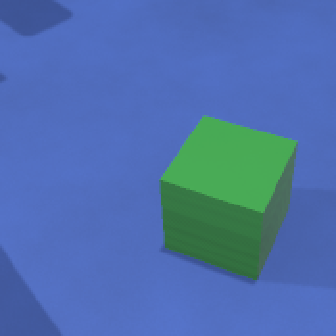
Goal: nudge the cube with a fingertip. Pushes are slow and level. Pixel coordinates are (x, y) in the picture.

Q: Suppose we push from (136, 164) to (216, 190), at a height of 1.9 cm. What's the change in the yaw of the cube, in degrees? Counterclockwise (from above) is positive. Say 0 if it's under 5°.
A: 0
